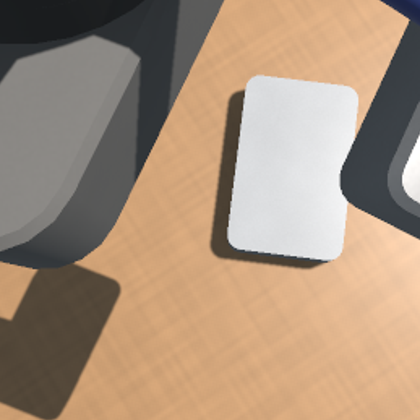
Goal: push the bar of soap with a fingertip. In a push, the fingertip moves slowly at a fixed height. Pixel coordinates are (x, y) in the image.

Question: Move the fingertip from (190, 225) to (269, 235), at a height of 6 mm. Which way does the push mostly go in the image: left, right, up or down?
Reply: right

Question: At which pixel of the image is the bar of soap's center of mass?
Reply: (292, 170)

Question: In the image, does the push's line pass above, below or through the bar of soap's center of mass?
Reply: Below it

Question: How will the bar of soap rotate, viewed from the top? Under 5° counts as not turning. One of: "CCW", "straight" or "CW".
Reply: CCW
